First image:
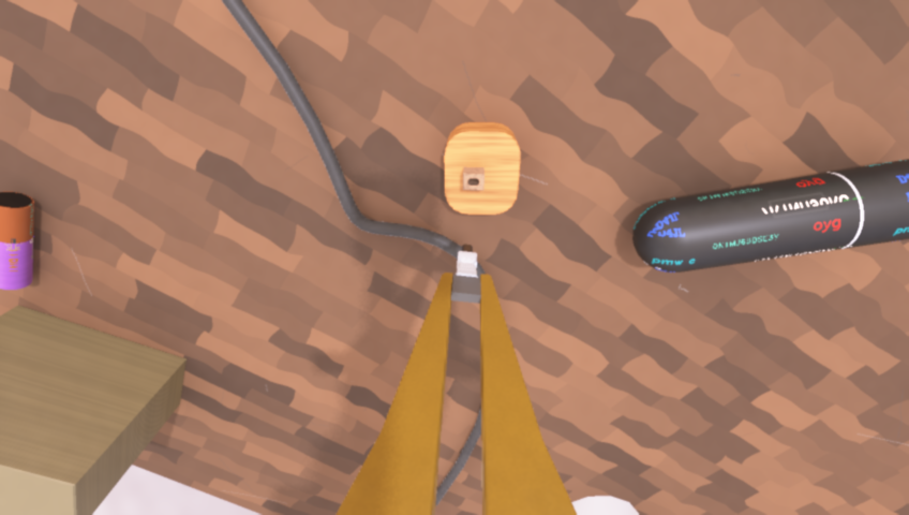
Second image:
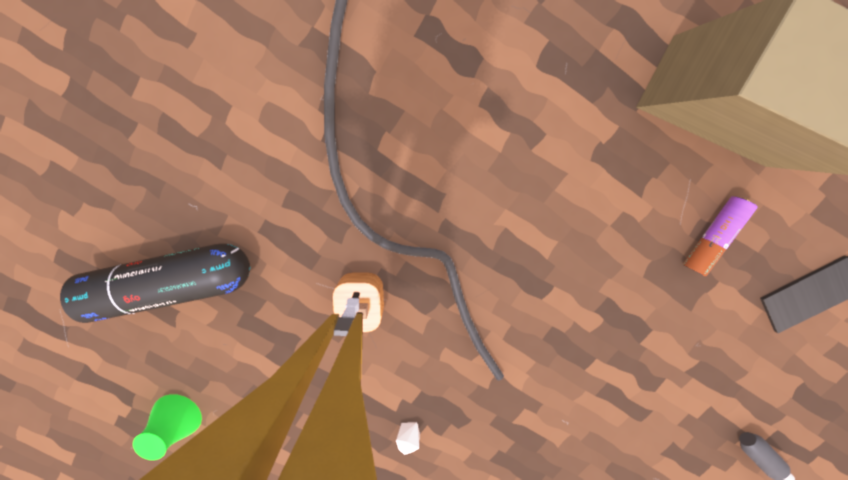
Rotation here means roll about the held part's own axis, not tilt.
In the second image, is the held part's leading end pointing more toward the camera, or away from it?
away

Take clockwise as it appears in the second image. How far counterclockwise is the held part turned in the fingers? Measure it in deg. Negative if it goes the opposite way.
-5
